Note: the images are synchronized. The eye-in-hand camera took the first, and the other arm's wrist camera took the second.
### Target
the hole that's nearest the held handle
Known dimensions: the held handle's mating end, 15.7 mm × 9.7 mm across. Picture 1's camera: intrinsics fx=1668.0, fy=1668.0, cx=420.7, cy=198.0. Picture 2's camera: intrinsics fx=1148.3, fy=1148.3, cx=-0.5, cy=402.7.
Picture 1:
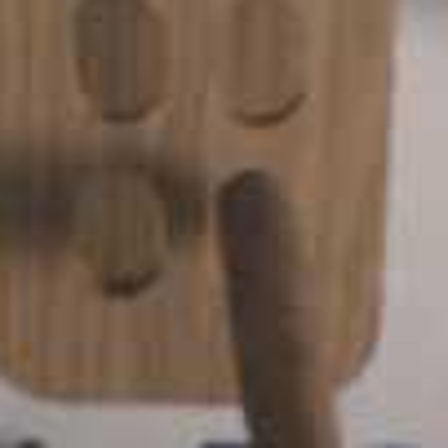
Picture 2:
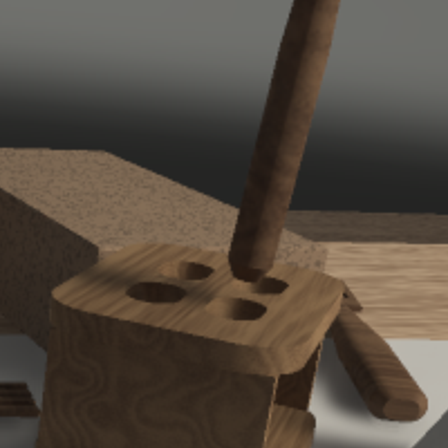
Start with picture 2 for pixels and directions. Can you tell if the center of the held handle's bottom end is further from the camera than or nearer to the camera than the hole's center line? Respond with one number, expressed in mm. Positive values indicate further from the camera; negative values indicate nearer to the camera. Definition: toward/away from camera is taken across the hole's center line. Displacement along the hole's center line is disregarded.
5.1
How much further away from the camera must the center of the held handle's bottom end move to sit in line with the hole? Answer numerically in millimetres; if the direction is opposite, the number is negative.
-5.1
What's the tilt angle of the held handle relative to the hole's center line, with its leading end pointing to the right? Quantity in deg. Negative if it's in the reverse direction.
-4
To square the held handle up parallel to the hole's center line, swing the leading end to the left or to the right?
Right
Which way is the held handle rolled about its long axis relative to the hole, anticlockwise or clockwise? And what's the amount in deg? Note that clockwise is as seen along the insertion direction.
Anticlockwise, 8 degrees
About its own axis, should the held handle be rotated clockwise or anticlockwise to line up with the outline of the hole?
Clockwise
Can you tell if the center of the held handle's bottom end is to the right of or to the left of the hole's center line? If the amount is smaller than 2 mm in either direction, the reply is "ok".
ok
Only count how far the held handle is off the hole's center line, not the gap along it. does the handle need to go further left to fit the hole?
yes
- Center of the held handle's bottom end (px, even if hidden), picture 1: (253, 217)
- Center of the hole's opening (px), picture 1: (253, 239)
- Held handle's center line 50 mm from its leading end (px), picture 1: (286, 383)
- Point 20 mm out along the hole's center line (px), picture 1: (251, 296)
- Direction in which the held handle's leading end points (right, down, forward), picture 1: [-0.16, -0.32, 0.93]
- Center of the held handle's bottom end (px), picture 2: (246, 276)
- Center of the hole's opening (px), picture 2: (236, 308)
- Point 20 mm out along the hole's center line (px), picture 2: (252, 216)
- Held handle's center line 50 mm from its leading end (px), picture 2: (307, 38)
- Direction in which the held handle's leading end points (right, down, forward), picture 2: [-0.16, 0.91, 0.39]
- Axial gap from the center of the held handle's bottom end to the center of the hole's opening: 6.0 mm
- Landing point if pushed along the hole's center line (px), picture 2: (241, 303)
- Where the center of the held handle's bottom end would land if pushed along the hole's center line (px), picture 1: (254, 201)
